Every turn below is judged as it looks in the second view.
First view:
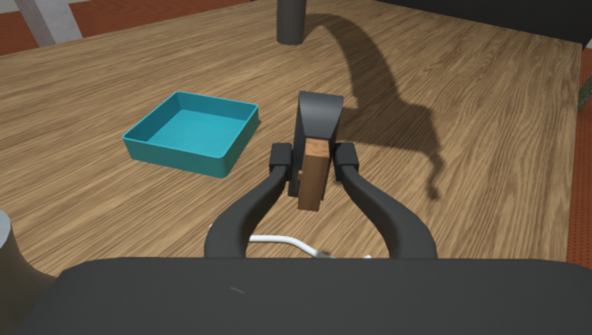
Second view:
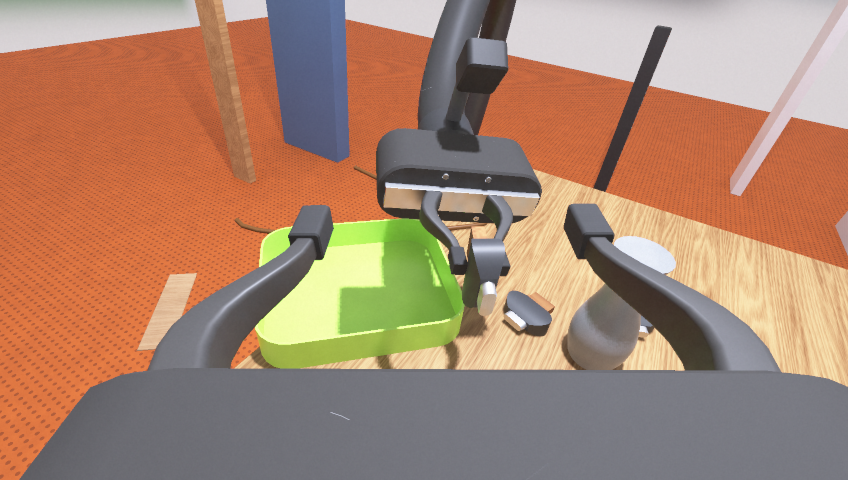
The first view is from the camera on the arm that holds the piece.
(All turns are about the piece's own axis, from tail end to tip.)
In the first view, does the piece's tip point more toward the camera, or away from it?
Away

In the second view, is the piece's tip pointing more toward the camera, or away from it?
Toward

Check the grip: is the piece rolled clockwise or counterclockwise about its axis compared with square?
Counterclockwise
